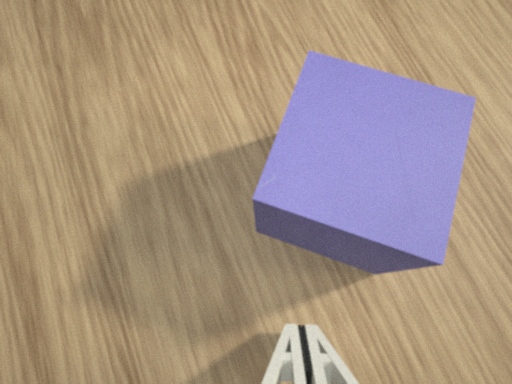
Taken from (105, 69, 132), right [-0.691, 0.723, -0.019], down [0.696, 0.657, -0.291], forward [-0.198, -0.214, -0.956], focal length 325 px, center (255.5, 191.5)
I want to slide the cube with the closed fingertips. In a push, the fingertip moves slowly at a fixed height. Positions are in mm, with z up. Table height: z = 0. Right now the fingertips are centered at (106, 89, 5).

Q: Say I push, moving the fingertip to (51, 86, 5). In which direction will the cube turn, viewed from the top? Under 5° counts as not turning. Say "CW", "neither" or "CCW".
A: CCW
